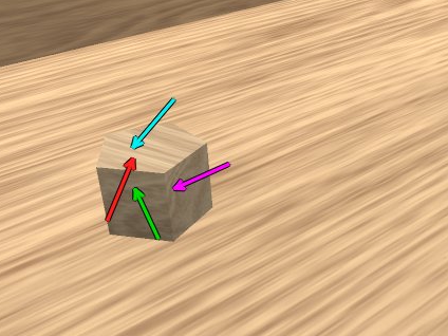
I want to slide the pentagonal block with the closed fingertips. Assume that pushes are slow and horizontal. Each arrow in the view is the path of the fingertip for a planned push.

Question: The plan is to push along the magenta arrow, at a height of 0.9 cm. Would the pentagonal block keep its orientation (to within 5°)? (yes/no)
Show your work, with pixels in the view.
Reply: The push goes from [228, 164] to [174, 188].
In the view, it goes mostly left.
The center of mass is at [153, 180]. Projected to the push's height, it's at [156, 197].
The push's line passes through the center of mass.
Pushing left, through the center of mass, slides it with almost no turn.
Answer: yes
